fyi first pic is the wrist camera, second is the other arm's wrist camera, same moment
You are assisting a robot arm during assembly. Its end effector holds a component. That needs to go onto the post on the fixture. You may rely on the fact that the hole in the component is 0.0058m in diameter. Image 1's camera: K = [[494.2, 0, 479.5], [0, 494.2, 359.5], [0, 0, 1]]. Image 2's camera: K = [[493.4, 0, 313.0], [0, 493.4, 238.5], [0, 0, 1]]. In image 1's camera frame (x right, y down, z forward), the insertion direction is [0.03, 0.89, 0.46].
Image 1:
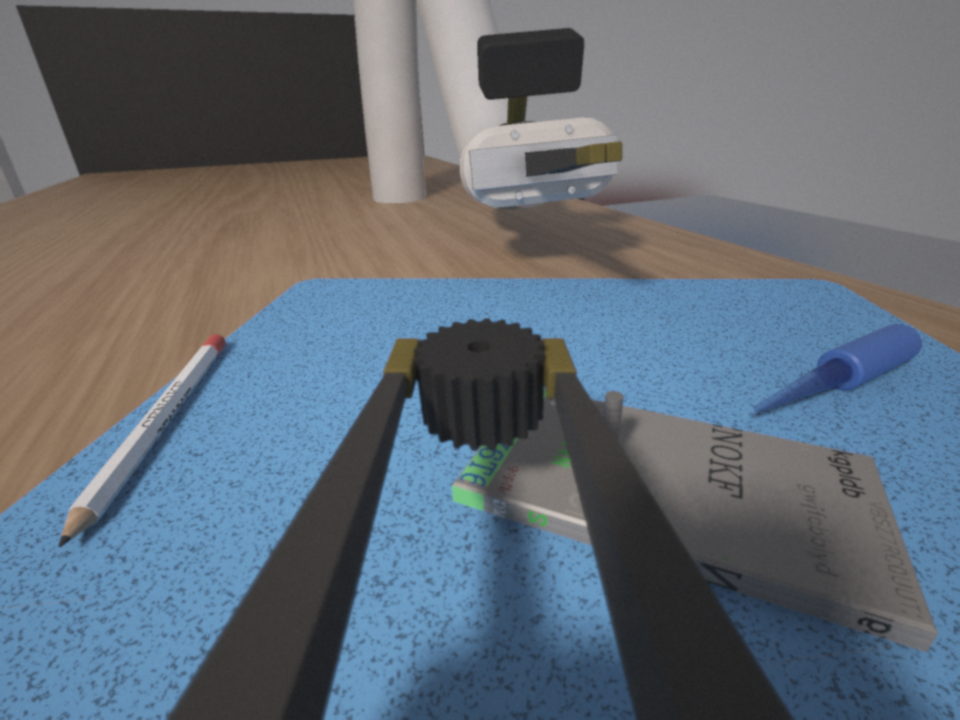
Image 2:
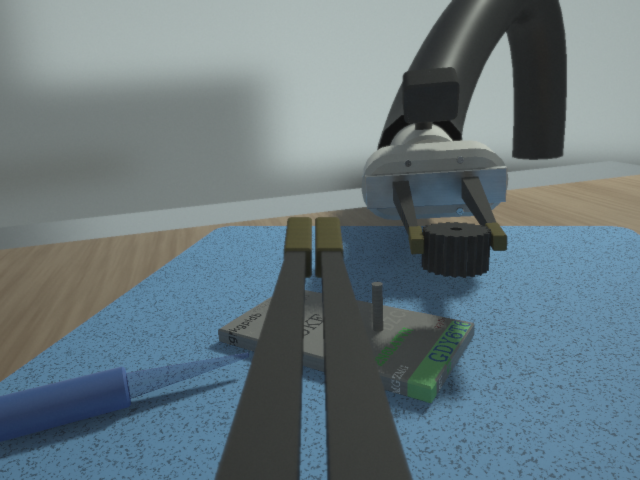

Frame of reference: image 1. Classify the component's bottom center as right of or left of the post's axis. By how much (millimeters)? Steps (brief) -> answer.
Bottom at (482, 411), post at (614, 395)
Gap along the axis ≈ 3.5 mm
Pushed straight on, it lands at (483, 422)
Its miss has a component of 129.7 px left
Scale that way ≈ 3.64 px/mm
Offset = 129.7 / 3.64 = 35.6 mm
=> left, 35.6 mm
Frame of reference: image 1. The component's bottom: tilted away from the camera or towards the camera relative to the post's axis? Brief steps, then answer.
If it were straight, the component would be seen about 57° from end-on
It's seen about 54° from end-on
Its top leans 57 - 54 = 3° towards the camera, so its bottom points away from the camera
=> away
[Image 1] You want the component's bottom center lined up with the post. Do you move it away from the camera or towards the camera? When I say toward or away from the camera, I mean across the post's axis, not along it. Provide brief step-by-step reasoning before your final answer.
Image 1: bottom at (482, 411), post at (614, 395)
Image 2: bottom at (454, 267), post at (377, 283)
Let g be the gap along the axis, d the offset away from image 1's camera, and s the offset to the right in image 1
s ≈ -35.7 mm
In image 1 it looks -8.4 mm out along the axis: 0.86 g + 0.51 d + 0.07 s = -8.4
In image 2 it looks 7.6 mm out along the axis: 0.92 g - 0.38 d + 0.06 s = 7.6
Solving: g = 3.4 mm, d = -17.3 mm
=> away
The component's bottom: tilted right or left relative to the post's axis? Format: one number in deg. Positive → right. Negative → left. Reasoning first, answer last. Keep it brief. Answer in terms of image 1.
Bottom at (482, 411)
10 mm back along its center line: (480, 379)
If it were straight, that would be at (482, 378)
The difference has a component of 0.7 px left
At about 3.89 px/mm, that's 0.7 / 3.89 = 0.2 mm
Its top leans asin(0.2 / 10) = 1° that way, so its bottom points right
=> 1
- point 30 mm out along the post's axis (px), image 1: (625, 297)
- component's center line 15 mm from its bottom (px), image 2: (455, 237)
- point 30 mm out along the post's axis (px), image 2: (375, 224)
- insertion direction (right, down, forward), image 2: [0.06, 0.95, 0.29]
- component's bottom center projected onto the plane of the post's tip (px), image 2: (454, 274)
